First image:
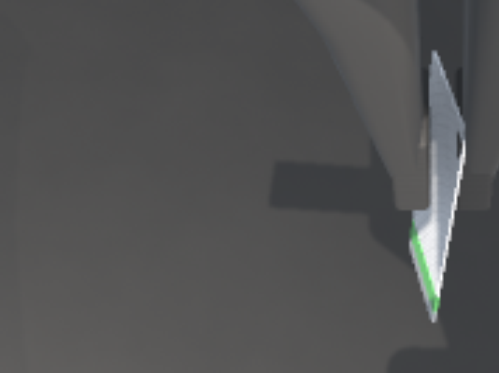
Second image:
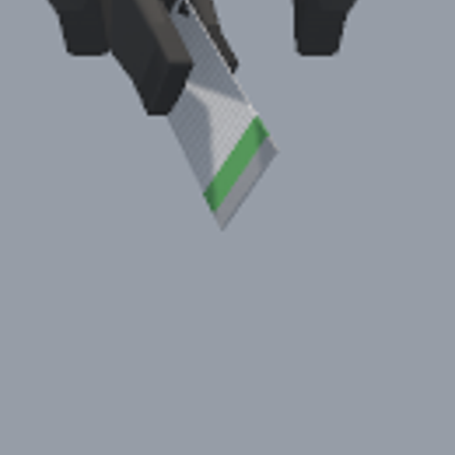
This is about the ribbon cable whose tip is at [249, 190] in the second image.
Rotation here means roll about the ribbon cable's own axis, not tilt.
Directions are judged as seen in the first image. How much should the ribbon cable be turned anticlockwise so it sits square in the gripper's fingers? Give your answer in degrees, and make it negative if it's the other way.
-15
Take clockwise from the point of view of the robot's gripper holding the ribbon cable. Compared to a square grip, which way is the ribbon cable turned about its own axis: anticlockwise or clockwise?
anticlockwise
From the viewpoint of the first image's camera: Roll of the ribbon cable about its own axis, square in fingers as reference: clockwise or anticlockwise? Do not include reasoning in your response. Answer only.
anticlockwise
